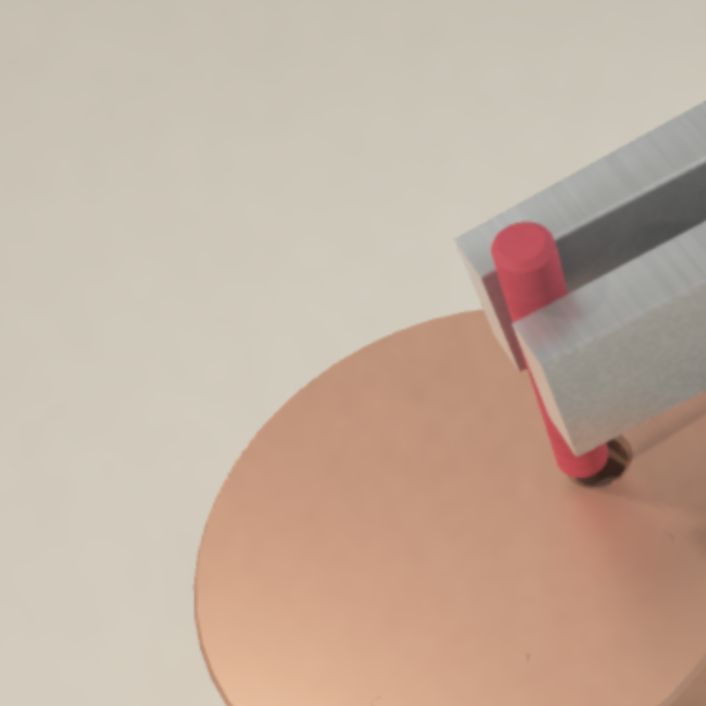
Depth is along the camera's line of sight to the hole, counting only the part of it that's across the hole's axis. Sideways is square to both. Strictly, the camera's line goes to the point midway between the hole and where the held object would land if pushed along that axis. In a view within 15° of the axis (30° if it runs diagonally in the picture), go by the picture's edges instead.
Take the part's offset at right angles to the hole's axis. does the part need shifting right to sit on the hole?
yes
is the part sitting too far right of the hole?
no
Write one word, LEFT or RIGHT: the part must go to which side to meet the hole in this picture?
RIGHT
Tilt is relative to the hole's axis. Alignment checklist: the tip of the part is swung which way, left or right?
left
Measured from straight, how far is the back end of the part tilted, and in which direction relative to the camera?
5°, toward the camera
